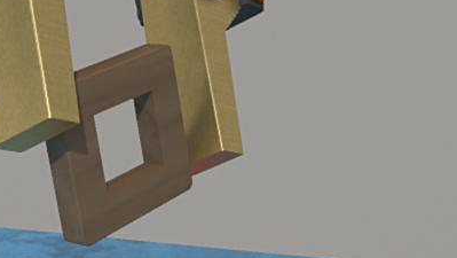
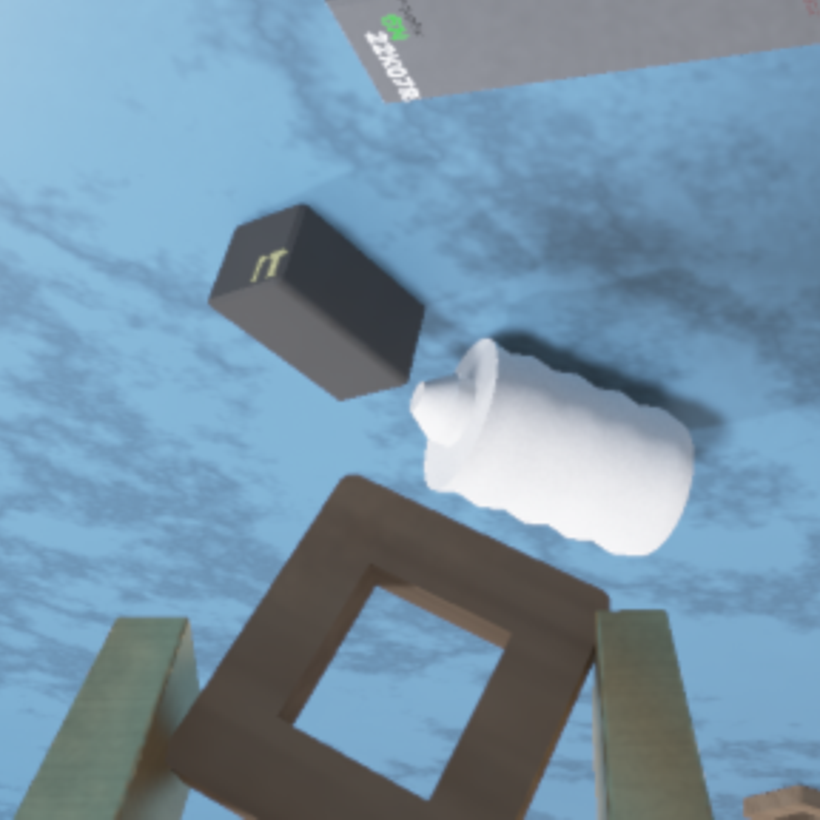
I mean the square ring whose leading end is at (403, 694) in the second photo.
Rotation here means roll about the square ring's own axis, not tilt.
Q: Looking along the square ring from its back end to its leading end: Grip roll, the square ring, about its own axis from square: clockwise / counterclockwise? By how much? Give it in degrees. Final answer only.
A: clockwise, 27°

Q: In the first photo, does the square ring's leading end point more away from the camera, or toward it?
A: toward

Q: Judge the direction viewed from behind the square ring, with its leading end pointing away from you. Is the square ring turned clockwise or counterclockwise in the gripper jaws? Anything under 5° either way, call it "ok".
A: clockwise

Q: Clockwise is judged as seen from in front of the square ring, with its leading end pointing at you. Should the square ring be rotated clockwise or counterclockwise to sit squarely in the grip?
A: clockwise

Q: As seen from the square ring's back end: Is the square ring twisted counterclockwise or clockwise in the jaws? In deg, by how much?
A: clockwise, 27°
